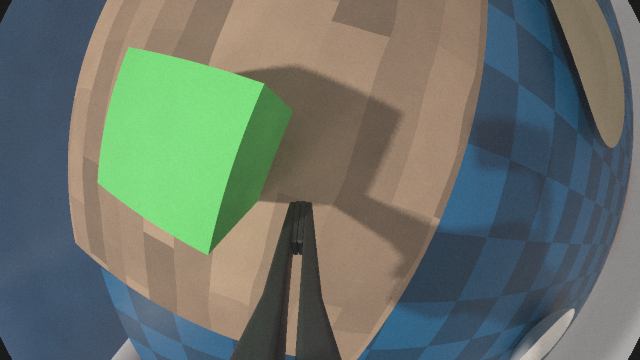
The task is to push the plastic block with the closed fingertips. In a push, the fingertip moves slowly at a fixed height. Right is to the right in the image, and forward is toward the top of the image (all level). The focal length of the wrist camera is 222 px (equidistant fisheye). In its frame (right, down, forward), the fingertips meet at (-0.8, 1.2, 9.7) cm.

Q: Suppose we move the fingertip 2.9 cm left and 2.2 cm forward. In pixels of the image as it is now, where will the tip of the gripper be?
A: (235, 159)

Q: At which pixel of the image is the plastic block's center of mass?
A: (199, 139)

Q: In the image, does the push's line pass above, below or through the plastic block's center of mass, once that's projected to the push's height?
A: Through it

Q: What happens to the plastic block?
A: It slides along with almost no turn.
